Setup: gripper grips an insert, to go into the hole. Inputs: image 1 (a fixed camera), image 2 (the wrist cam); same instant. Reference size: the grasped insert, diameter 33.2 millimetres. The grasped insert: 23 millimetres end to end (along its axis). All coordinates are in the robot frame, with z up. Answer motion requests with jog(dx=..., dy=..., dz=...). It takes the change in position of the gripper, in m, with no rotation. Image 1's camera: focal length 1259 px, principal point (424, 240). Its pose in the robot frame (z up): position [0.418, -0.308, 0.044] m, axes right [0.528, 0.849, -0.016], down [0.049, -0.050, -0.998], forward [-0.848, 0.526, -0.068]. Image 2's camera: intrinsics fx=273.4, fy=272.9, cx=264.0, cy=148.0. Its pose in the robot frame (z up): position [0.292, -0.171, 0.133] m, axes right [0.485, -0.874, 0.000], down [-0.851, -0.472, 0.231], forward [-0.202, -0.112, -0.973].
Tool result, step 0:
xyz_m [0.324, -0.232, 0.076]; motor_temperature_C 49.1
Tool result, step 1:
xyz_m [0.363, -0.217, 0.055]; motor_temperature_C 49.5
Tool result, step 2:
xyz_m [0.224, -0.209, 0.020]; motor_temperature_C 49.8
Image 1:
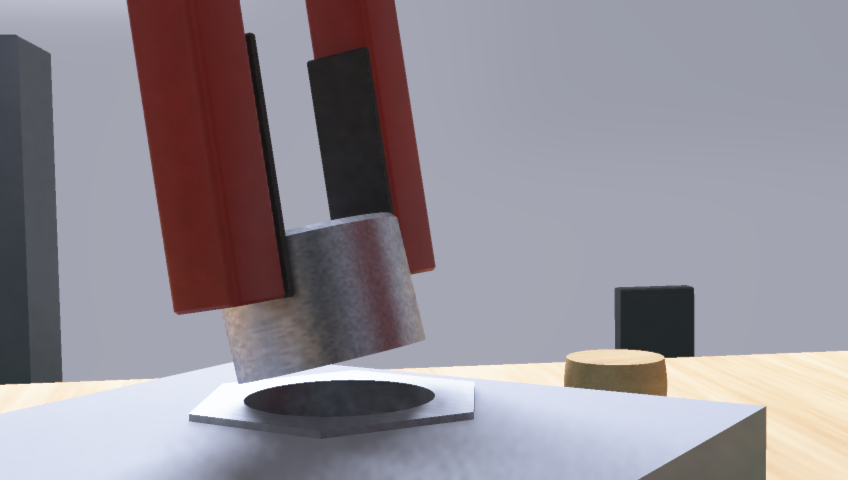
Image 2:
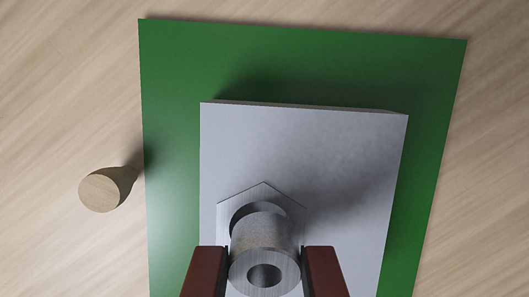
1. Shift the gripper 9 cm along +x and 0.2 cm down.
jog(dx=0.090, dy=0.000, dz=-0.002)

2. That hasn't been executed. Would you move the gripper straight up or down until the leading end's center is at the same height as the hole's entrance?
jog(dx=0.000, dy=0.000, dz=-0.007)
